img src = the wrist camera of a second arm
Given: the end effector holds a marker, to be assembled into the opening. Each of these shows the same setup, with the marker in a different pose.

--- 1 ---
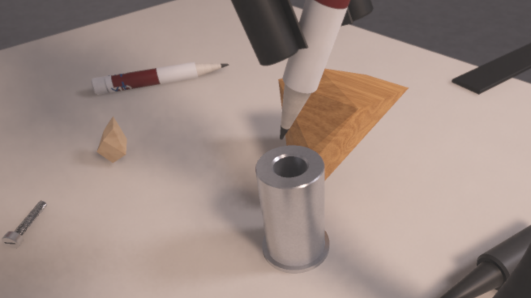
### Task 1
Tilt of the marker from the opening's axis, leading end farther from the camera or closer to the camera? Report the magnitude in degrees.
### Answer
6° farther
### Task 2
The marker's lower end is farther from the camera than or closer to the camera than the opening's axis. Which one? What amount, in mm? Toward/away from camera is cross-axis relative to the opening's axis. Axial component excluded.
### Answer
4 mm farther
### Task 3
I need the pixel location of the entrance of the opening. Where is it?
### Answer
(289, 165)
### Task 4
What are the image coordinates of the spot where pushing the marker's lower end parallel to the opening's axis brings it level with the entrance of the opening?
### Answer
(282, 158)
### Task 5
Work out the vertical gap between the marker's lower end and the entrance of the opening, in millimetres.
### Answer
9

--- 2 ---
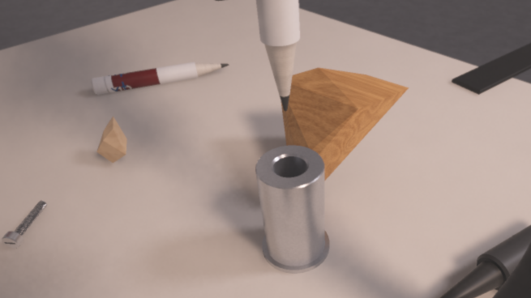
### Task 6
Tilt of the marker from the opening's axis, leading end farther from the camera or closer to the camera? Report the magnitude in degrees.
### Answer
0°
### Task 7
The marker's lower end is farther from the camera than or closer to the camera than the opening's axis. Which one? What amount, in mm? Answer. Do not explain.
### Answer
0 mm
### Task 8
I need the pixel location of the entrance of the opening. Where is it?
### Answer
(289, 165)
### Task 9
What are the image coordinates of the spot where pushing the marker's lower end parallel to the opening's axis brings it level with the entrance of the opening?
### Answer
(289, 165)
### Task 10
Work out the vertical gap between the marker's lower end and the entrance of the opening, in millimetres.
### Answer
23

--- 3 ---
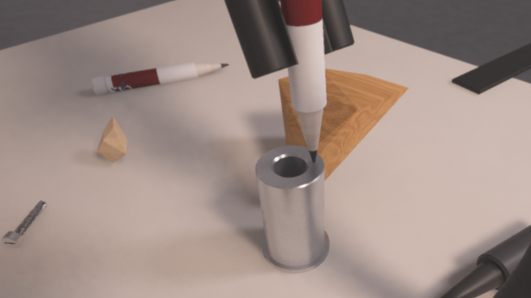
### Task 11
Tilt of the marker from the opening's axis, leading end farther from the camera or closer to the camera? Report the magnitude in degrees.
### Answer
2° closer
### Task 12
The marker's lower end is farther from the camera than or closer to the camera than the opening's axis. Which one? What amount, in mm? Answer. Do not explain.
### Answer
1 mm farther
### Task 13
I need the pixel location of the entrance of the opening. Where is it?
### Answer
(289, 165)
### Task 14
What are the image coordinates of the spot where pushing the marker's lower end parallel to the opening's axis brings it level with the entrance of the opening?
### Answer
(313, 162)
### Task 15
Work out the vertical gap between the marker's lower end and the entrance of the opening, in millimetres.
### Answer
0

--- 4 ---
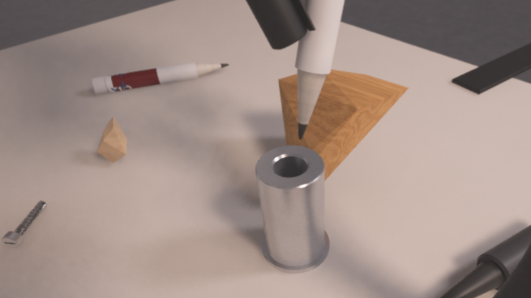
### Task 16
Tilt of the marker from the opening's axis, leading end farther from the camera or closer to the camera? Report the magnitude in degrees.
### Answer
14° closer
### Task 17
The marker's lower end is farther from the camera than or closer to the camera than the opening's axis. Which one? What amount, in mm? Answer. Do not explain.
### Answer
1 mm closer
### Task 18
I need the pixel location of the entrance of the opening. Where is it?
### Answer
(289, 165)
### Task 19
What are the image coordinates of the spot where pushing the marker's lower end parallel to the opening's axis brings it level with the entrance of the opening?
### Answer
(301, 165)
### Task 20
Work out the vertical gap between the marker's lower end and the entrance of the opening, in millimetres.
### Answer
12

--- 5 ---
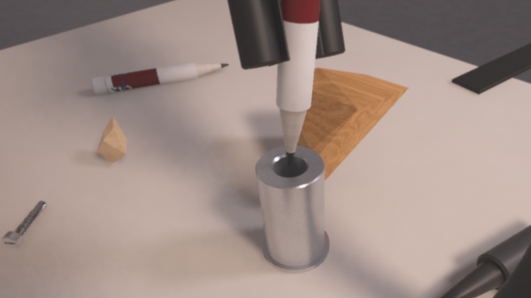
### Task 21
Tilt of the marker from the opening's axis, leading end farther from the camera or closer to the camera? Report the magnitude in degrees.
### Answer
5° closer
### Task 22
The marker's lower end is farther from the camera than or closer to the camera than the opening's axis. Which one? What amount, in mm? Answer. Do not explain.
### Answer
0 mm
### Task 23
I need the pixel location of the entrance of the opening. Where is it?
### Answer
(289, 165)
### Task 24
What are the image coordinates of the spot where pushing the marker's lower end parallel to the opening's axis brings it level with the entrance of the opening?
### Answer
(289, 165)
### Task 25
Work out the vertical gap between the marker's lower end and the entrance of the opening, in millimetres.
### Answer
0

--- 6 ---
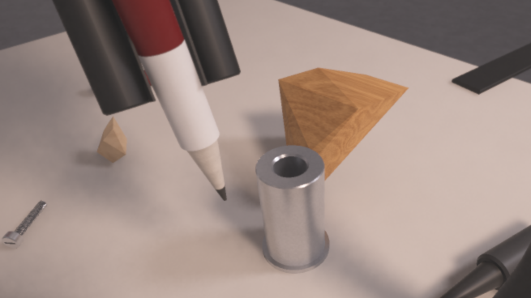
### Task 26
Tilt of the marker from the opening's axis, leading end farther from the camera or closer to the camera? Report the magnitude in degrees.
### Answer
2° closer
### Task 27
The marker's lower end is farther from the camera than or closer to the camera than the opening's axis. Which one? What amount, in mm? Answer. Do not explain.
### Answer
18 mm closer
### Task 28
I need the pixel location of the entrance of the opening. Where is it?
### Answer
(289, 165)
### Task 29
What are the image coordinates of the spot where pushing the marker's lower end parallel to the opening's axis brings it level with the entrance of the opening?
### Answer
(227, 209)
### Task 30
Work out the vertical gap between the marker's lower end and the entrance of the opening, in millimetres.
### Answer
4

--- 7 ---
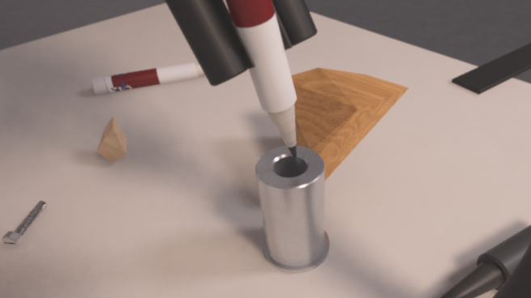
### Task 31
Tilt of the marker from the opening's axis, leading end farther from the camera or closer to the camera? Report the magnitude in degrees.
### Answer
4° farther
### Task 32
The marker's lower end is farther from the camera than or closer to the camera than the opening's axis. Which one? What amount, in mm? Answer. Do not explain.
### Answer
2 mm closer
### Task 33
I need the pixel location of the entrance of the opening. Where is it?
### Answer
(289, 165)
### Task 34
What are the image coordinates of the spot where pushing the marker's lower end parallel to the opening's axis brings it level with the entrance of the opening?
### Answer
(295, 167)
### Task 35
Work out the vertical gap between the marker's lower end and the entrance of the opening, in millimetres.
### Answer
5
